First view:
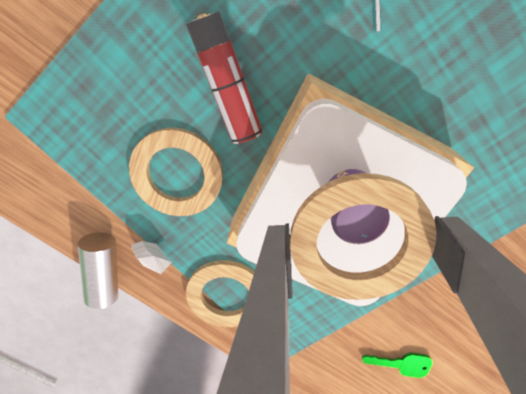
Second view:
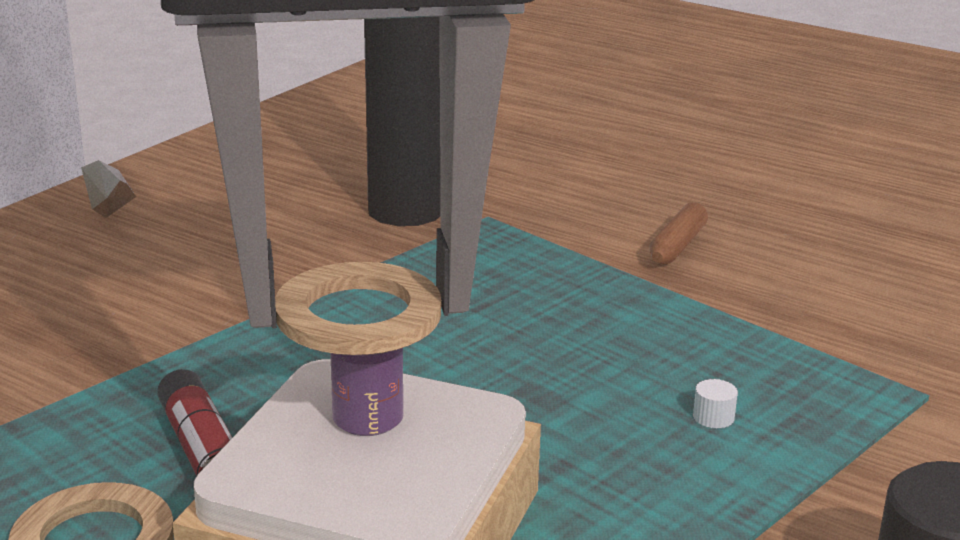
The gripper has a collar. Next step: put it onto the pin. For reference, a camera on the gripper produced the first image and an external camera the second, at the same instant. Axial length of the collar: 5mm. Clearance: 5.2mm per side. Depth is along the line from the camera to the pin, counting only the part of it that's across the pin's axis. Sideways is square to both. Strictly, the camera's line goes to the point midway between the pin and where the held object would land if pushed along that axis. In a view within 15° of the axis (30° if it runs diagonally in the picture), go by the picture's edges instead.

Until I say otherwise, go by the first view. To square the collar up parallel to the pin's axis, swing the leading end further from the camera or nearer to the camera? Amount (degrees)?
0°
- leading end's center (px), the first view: (359, 236)
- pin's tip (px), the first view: (361, 222)
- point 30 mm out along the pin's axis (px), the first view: (375, 263)
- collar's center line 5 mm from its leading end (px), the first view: (361, 243)
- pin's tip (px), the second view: (366, 341)
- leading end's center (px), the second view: (358, 313)
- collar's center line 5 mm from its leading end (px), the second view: (358, 300)
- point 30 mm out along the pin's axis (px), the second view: (364, 263)
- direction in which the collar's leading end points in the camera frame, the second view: [-0.02, 0.89, 0.45]
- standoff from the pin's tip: 0.0112 m
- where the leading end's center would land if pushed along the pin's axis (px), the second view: (359, 341)
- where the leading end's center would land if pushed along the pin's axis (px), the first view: (355, 222)
